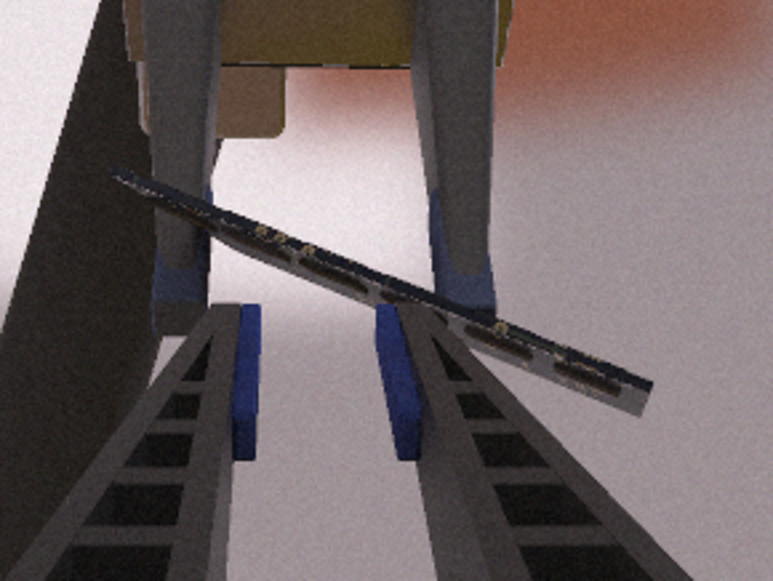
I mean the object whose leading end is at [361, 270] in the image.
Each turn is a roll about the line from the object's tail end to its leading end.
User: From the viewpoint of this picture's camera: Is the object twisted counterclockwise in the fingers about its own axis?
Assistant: no

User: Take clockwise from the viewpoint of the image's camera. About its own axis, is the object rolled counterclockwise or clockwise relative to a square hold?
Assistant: clockwise

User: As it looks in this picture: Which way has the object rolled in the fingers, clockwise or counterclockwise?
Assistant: clockwise
